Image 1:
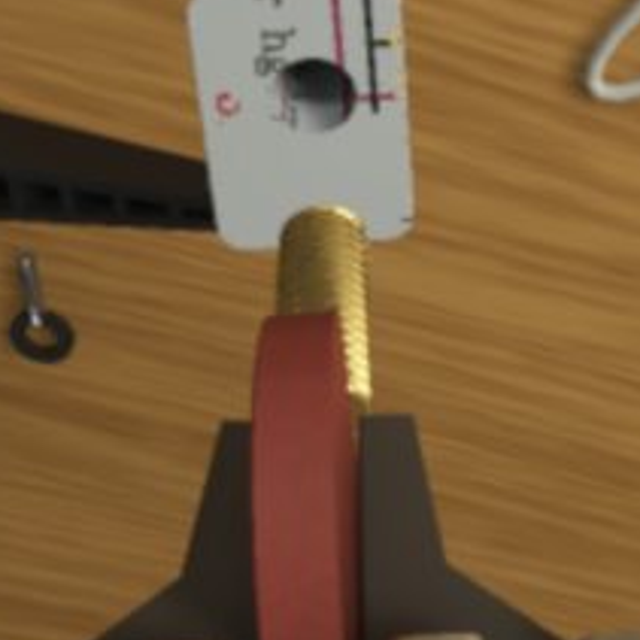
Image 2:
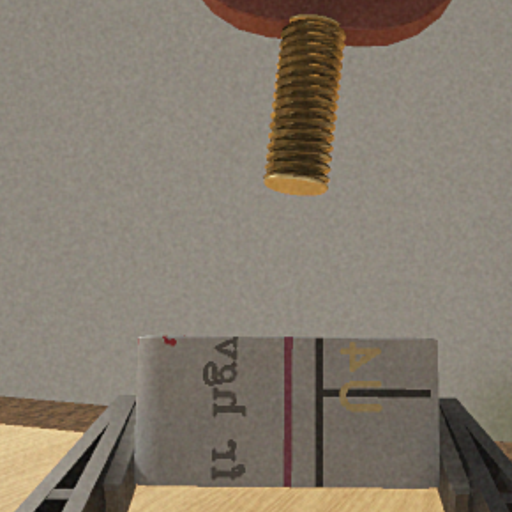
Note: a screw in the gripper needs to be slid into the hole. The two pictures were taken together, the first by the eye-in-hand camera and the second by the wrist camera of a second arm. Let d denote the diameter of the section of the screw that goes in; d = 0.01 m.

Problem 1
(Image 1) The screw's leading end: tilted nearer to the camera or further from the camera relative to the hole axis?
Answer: Nearer

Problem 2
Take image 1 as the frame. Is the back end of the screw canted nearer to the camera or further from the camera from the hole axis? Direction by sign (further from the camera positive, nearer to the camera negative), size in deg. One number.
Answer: 6

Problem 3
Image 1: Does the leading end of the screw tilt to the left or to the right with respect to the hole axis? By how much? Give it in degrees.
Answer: Left, 1°

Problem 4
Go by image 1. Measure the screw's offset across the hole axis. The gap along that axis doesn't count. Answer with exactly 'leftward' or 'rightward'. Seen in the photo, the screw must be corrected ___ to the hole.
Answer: leftward

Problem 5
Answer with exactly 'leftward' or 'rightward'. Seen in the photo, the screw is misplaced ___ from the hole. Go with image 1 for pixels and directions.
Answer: rightward

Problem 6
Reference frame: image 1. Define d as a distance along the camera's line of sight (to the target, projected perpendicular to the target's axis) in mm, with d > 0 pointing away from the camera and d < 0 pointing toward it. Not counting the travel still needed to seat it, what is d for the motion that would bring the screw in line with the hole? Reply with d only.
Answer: -4
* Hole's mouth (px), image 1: [313, 96]
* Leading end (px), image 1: [323, 236]
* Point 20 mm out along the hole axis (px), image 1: [307, 187]
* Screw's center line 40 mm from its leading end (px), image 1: [317, 559]
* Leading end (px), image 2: [295, 187]
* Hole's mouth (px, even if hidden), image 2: [262, 343]
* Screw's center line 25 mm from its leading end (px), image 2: [314, 26]
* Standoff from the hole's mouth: 23 mm
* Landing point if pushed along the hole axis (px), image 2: [294, 344]
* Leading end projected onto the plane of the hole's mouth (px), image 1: [328, 126]
